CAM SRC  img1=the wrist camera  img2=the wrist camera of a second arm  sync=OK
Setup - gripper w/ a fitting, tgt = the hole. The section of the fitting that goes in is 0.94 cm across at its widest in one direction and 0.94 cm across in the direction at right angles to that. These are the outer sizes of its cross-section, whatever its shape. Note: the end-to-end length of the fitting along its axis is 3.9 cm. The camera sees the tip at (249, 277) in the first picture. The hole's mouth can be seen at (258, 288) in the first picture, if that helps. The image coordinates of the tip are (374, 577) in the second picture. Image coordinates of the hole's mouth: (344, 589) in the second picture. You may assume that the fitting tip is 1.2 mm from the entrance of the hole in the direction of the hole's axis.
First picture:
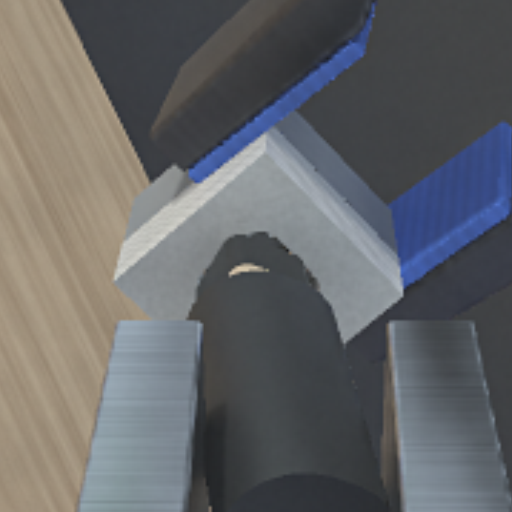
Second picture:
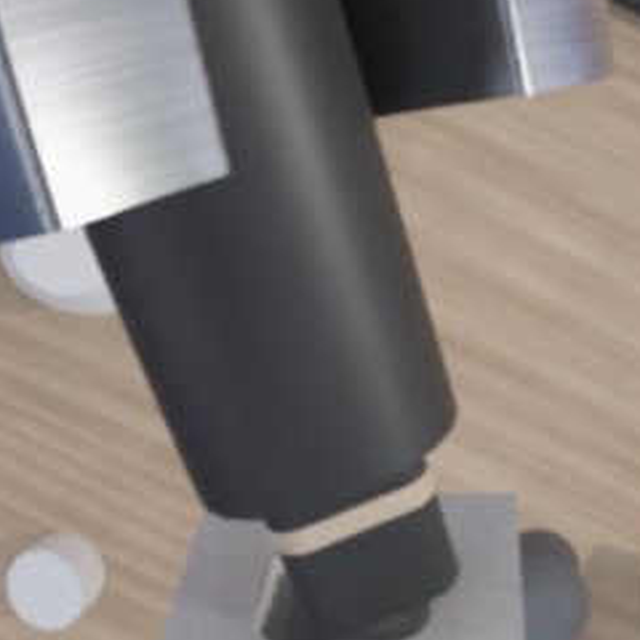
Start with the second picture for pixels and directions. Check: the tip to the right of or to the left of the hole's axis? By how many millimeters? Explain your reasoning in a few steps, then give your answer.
Tip at (374, 577), hole at (344, 589)
Gap along the axis ≈ 1.2 mm
Pushed straight in, it lands at (375, 593)
Its miss has a component of 30.2 px right
Scale that way ≈ 16.33 px/mm
Offset = 30.2 / 16.33 = 1.8 mm
Answer: right, 1.8 mm
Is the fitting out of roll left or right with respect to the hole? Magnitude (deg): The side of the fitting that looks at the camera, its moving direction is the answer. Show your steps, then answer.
Across its tip, its midline runs from (305, 606) to (442, 549)
Matched to the hole, that would run from (304, 592) to (445, 562)
So it's rolled about 19° right
Answer: right, 19°
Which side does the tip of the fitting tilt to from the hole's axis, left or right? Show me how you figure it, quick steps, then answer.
Tip at (374, 577)
20 mm back along its center line: (263, 273)
If it were straight, that would be at (346, 260)
The difference has a component of 84.7 px left
At about 19.56 px/mm, that's 84.7 / 19.56 = 4.3 mm
Its tail end leans asin(4.3 / 20) = 12° that way, so its tip points right
Answer: right
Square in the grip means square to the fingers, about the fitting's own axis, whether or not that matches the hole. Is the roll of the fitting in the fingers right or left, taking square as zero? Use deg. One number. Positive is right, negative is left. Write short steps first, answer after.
Across its tip, its midline runs from (305, 606) to (442, 549)
Square in the fingers, that would run from (321, 621) to (423, 536)
So it's rolled about 29° left
Answer: -29
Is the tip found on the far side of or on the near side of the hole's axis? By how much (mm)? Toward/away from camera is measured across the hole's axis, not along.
near side, 0.8 mm
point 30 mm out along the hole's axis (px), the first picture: (251, 431)
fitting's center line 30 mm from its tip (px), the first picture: (290, 465)
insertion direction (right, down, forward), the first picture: [0.00, -0.32, 0.95]
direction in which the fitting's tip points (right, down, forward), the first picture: [-0.14, -0.47, 0.87]
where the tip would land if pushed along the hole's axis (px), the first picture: (249, 273)
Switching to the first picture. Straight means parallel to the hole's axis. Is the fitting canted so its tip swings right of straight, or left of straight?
Left
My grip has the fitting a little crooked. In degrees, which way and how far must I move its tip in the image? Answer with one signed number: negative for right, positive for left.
-9°
